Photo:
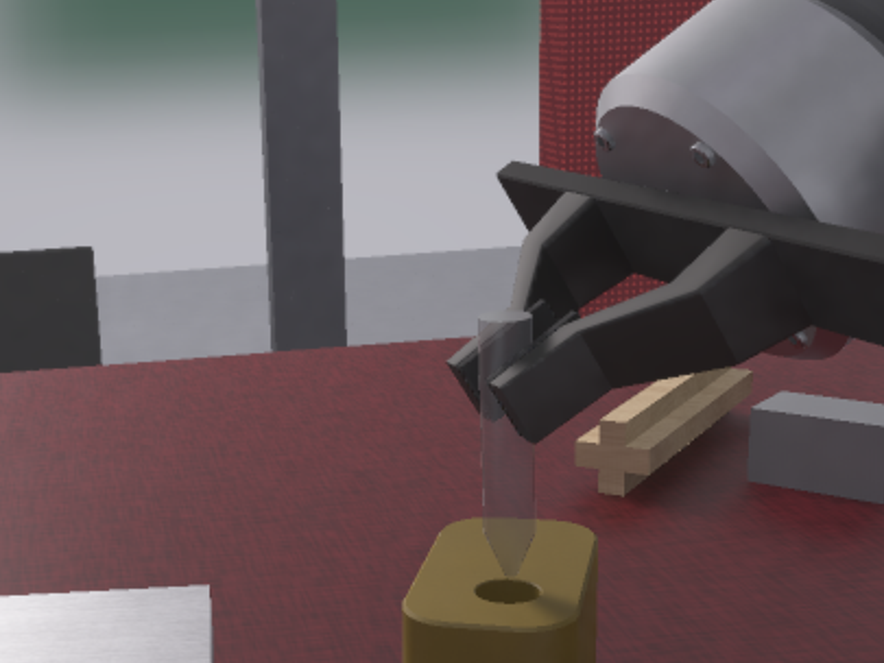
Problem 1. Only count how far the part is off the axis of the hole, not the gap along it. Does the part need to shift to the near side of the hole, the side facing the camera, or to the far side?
near
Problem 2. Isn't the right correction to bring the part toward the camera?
Yes
